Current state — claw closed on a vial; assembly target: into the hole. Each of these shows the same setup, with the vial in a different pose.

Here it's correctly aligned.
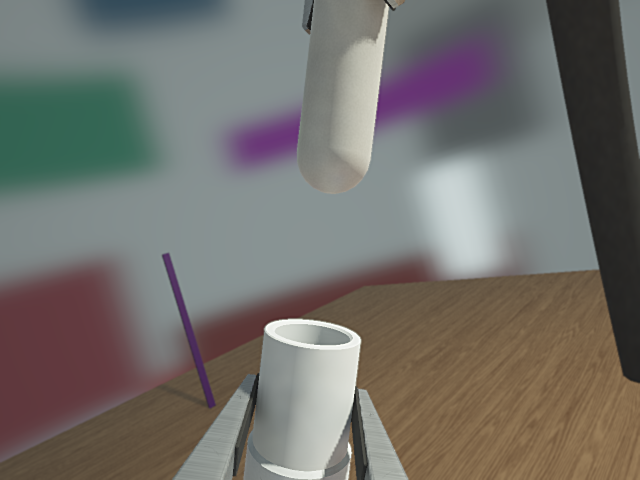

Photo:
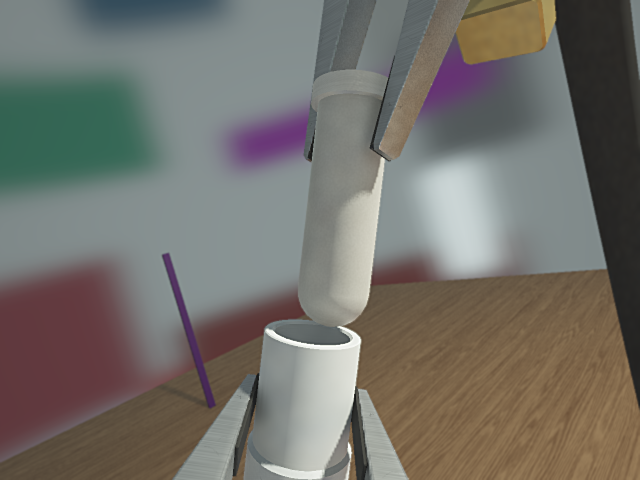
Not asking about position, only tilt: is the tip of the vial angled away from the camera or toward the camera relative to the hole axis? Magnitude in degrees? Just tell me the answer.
0°

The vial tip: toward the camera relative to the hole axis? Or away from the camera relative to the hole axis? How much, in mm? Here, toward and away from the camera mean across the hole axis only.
Away, 3.4 mm

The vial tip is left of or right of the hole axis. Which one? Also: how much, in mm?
Right, 5.8 mm

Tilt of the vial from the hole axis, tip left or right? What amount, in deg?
0°
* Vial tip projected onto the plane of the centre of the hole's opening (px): [328, 331]
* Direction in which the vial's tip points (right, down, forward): [-0.11, 0.99, 0.02]

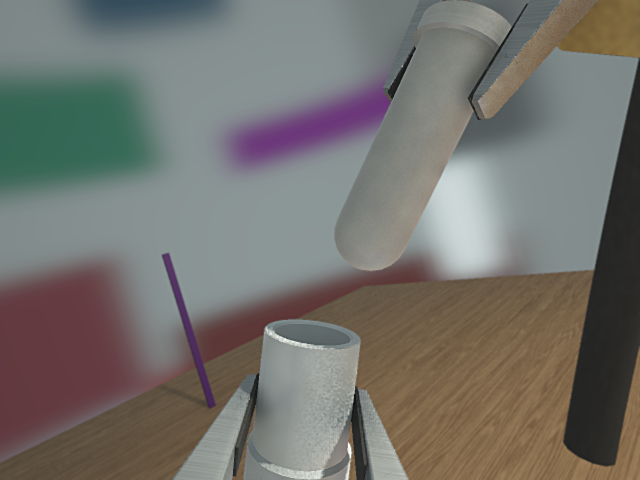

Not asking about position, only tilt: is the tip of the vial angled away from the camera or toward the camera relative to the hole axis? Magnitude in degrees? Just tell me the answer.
Away, 5°

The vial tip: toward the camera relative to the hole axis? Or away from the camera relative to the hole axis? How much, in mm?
Away, 2.3 mm

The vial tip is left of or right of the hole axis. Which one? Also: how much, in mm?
Right, 12.6 mm

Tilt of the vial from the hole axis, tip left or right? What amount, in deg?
Left, 18°
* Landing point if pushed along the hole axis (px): [346, 335]
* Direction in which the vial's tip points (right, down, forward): [-0.41, 0.90, 0.13]

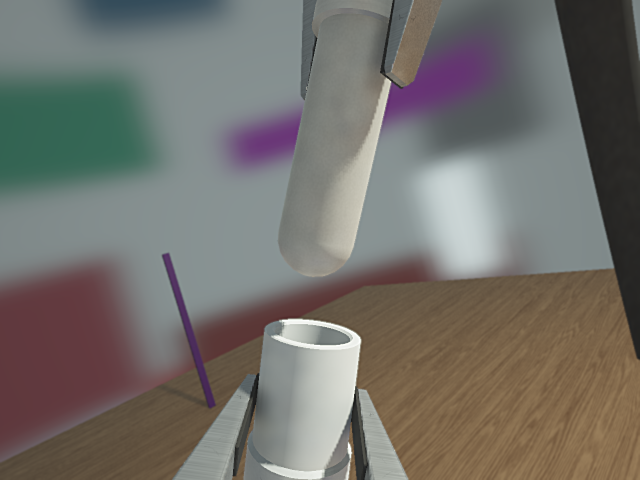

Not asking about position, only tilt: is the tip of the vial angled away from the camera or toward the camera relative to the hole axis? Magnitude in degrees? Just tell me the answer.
Away, 5°

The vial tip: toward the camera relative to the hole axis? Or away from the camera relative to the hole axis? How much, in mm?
Toward, 4.4 mm

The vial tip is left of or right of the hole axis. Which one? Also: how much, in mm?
Left, 4.1 mm

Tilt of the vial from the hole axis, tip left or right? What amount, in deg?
Left, 6°
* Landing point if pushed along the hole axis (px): [301, 334]
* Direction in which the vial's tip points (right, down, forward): [-0.21, 0.97, 0.11]

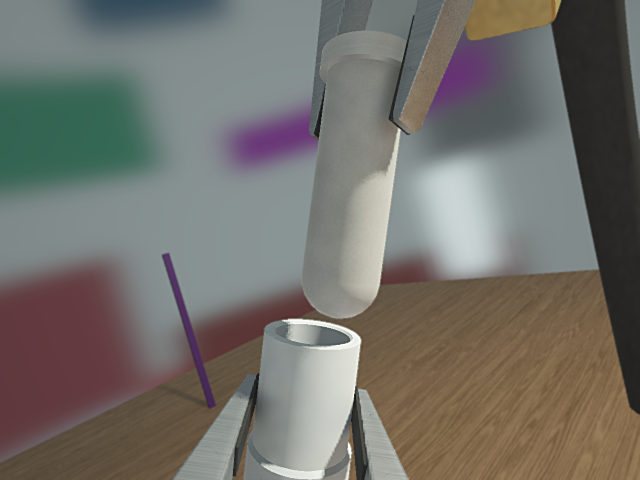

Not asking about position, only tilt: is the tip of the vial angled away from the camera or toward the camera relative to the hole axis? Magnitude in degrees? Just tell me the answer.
0°

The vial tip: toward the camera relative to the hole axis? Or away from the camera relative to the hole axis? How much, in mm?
Toward, 7.8 mm

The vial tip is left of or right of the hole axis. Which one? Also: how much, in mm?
Right, 7.3 mm

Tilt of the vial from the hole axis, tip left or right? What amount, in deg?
Left, 1°
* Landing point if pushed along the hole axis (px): [332, 340]
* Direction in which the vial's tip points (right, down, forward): [-0.13, 0.99, 0.03]

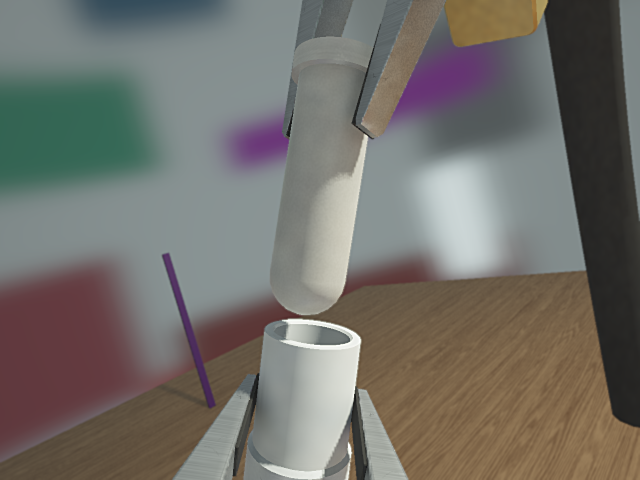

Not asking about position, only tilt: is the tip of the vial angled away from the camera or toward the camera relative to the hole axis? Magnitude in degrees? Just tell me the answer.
0°

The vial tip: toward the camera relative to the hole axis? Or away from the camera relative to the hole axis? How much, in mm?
Toward, 4.9 mm

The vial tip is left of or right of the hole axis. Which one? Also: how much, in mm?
Left, 4.7 mm

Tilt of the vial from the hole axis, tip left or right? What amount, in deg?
Left, 2°
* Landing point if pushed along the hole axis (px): [299, 334]
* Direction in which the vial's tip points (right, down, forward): [-0.15, 0.99, 0.03]

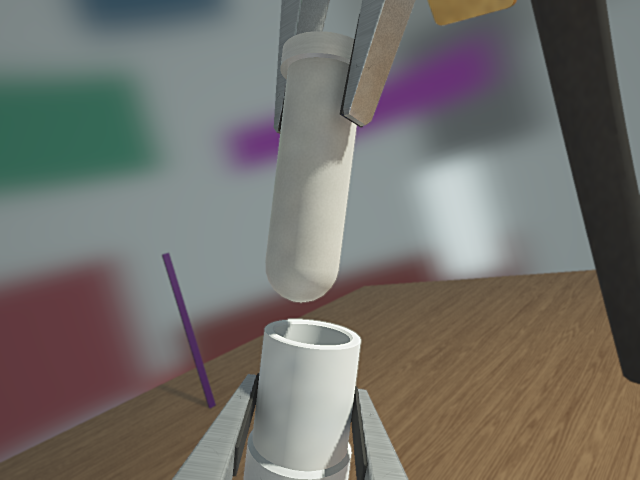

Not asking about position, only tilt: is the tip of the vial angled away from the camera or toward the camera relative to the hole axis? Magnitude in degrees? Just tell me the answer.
0°

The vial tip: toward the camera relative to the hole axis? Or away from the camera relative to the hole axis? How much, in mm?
Toward, 1.0 mm

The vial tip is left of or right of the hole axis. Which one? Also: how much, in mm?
Left, 6.9 mm

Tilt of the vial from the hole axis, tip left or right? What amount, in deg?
0°
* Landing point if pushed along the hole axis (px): [294, 330]
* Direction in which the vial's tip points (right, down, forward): [-0.12, 0.99, 0.03]
